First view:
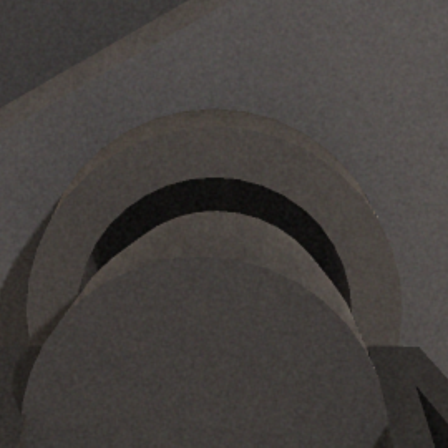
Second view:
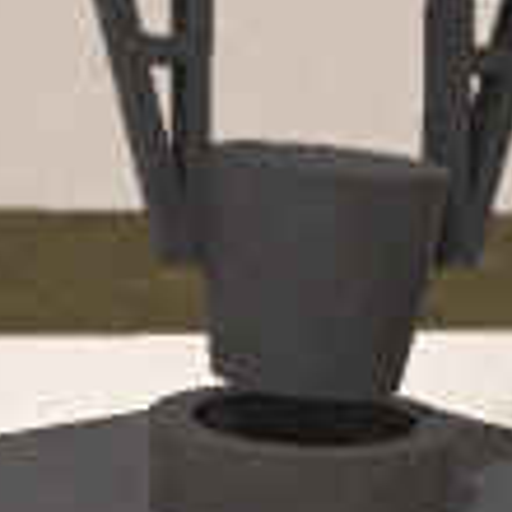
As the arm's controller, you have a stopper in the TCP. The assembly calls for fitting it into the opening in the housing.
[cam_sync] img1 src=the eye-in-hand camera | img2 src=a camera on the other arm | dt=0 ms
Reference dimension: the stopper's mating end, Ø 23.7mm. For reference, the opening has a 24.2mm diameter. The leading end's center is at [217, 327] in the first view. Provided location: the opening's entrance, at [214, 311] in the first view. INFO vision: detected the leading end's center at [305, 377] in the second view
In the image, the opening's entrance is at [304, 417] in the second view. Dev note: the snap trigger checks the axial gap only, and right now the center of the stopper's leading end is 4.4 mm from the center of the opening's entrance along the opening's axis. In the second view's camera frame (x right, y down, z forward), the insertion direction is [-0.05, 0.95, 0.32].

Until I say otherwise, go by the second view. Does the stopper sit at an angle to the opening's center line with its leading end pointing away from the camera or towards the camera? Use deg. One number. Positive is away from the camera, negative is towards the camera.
-1
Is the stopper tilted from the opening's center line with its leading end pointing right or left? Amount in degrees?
3 deg left
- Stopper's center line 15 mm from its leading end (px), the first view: [208, 393]
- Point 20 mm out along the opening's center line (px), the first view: [216, 396]
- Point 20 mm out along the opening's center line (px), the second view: [315, 229]
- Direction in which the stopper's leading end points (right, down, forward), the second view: [-0.10, 0.95, 0.31]
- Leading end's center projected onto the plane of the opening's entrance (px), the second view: [302, 417]
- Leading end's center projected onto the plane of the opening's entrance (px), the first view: [216, 311]
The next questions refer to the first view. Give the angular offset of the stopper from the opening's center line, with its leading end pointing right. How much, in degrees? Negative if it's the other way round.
3
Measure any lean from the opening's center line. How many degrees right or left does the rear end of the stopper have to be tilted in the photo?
3° right.
